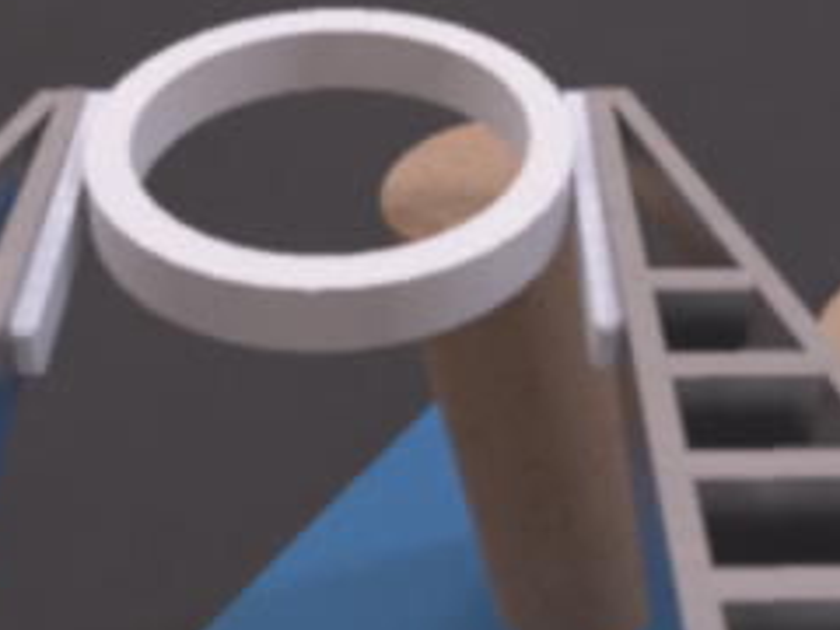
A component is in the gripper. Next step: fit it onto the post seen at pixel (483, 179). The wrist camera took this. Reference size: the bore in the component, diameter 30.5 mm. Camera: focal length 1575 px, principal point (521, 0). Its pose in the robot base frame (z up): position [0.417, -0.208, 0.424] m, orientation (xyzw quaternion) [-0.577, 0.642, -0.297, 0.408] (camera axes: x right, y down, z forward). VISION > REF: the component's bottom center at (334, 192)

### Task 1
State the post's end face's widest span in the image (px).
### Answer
210 px
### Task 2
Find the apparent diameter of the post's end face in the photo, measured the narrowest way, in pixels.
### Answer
122 px
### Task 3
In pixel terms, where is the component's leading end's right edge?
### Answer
(562, 169)
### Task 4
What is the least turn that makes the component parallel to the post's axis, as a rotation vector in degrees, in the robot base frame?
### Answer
[-12, 0, 0]
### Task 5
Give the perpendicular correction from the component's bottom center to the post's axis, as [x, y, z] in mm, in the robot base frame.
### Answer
[15.2, -9.2, 0.0]
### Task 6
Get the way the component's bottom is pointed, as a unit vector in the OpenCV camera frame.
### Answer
[-0.03, 0.87, 0.49]
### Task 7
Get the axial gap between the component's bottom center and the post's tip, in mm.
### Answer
11.8 mm
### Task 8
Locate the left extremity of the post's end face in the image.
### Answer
(382, 208)
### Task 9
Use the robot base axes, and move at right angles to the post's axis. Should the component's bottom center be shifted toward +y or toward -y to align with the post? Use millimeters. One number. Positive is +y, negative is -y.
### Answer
-9.2
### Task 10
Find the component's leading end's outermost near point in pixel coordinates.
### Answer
(363, 352)
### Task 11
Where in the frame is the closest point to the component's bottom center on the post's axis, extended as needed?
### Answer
(457, 70)
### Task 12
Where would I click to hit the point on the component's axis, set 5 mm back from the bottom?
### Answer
(333, 139)
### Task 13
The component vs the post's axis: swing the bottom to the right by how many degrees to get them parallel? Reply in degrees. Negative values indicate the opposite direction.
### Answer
12
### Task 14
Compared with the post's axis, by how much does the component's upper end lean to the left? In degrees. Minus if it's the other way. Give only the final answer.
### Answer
-12
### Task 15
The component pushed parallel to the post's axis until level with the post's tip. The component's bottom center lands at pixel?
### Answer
(369, 307)
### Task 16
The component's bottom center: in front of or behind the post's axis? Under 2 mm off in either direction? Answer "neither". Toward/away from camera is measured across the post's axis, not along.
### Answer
in front
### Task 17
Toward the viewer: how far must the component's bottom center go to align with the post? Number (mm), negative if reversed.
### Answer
-12.9
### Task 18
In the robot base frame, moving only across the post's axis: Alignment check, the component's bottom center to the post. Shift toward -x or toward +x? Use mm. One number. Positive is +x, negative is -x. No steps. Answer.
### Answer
15.2
